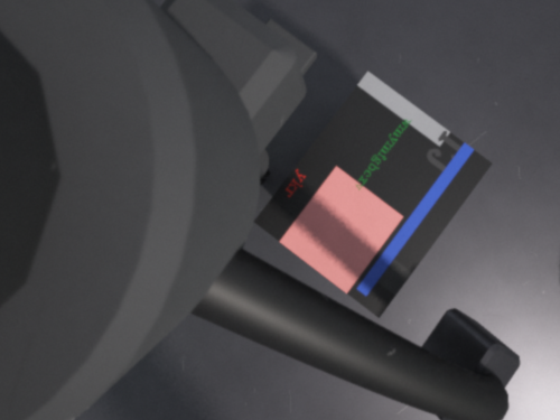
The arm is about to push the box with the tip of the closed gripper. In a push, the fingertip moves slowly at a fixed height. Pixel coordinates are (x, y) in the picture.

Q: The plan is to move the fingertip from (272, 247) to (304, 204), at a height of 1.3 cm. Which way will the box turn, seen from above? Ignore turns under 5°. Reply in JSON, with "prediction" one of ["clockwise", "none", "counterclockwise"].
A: {"prediction": "clockwise"}
